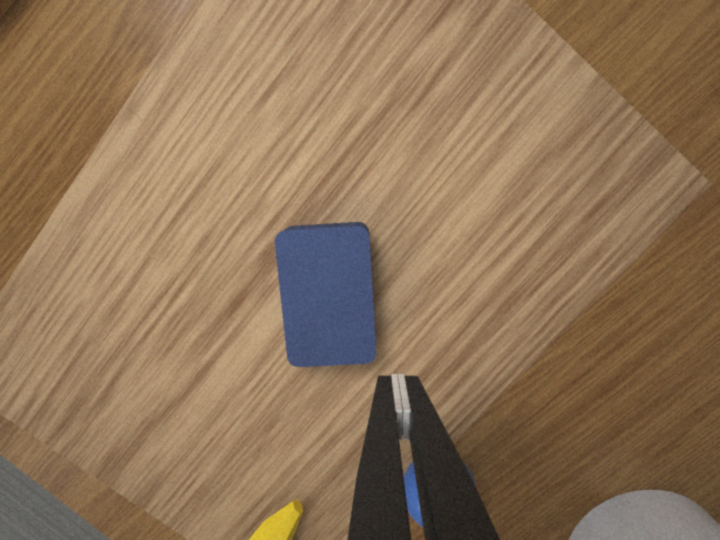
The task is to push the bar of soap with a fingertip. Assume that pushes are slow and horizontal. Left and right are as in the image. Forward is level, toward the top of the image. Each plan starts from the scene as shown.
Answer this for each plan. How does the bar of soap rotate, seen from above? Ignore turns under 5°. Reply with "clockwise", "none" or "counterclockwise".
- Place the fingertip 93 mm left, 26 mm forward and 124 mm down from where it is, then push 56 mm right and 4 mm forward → clockwise
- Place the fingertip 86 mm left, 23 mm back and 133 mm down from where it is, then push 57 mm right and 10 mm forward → counterclockwise
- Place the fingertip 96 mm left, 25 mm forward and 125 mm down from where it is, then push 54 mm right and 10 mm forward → clockwise
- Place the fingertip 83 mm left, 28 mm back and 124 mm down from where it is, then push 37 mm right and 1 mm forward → counterclockwise
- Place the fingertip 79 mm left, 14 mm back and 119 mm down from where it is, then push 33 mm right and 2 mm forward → counterclockwise
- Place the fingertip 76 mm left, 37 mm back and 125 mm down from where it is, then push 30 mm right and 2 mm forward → counterclockwise
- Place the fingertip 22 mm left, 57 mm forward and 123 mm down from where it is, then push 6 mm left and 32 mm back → none
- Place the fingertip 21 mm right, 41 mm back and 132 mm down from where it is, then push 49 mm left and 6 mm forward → clockwise
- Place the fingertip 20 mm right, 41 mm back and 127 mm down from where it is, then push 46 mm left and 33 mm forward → clockwise
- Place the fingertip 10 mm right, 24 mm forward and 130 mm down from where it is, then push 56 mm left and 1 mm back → counterclockwise
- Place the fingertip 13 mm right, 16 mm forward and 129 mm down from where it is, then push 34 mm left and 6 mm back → counterclockwise
